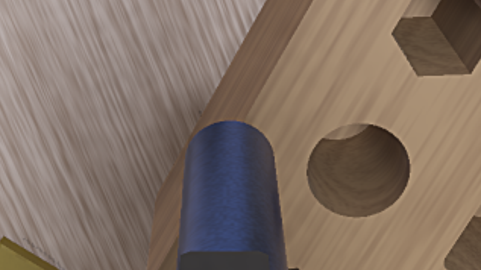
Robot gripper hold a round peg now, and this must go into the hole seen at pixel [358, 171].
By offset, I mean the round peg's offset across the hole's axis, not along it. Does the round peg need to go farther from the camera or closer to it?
Farther from the camera, by 13.0 mm.
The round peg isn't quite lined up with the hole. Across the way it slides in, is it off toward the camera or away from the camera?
toward
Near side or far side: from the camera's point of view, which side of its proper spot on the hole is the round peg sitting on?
Near side
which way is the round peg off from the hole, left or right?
left
